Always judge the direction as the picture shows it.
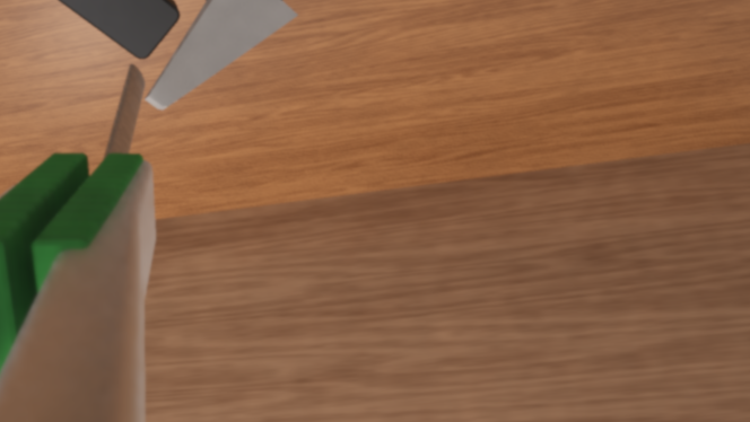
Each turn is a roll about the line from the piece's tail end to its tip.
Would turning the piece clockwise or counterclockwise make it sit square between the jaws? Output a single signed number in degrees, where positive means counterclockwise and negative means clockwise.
-15
